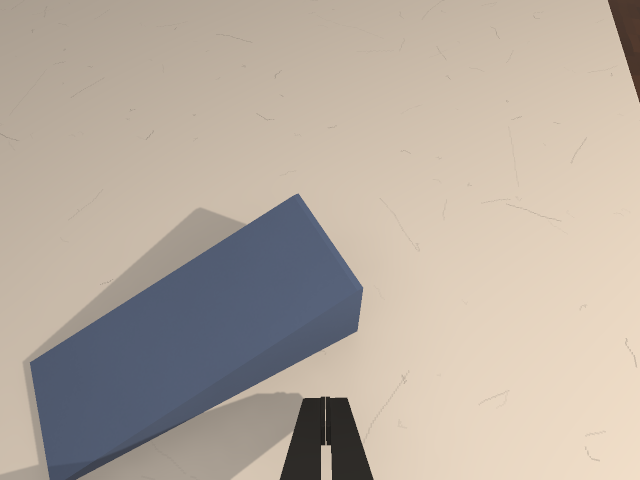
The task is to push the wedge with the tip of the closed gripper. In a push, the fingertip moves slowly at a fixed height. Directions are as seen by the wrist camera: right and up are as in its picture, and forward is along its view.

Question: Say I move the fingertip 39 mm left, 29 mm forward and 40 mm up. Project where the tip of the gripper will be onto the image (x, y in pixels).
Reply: (216, 267)

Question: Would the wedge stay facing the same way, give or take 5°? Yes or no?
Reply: No

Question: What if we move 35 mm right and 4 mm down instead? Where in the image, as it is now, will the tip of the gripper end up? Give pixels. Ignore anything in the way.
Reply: (442, 419)

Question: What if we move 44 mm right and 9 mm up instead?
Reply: (473, 374)
